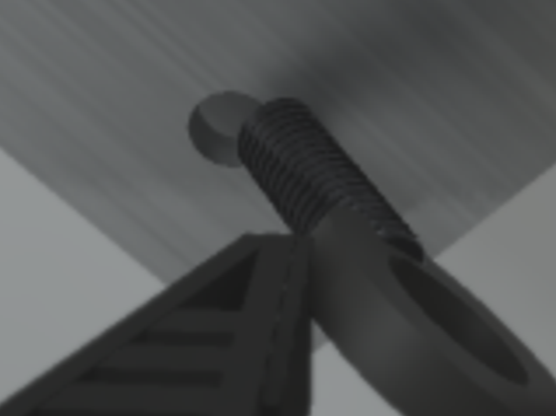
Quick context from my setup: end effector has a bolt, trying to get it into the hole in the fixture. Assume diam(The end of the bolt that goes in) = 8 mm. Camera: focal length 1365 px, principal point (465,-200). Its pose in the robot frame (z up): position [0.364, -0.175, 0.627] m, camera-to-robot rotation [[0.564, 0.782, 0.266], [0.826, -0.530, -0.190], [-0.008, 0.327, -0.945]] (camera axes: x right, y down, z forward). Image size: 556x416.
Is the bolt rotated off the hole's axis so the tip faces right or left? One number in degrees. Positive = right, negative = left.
-30.9
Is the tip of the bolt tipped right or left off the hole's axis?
Left
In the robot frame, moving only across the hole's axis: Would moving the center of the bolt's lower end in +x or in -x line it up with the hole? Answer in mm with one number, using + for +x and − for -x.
-1.6
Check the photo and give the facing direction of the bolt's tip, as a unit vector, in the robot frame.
[-0.33, -0.40, -0.85]
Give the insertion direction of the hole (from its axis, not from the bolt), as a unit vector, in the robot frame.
[0.00, 0.00, -1.00]
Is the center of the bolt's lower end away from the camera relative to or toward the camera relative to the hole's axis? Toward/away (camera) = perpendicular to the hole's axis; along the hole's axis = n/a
Toward
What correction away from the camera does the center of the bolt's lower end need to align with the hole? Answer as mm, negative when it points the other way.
2.1
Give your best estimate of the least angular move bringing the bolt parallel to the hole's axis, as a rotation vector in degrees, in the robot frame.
[24, -20, 0]
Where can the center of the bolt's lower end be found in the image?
(274,133)
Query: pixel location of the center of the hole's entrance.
(231,129)
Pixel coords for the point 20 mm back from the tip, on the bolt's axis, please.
(373,262)
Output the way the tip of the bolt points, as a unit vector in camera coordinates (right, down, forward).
[-0.51, -0.33, 0.79]
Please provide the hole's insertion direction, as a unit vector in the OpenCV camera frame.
[0.01, -0.33, 0.95]
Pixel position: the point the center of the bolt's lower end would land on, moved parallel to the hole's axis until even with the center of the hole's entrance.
(277,121)
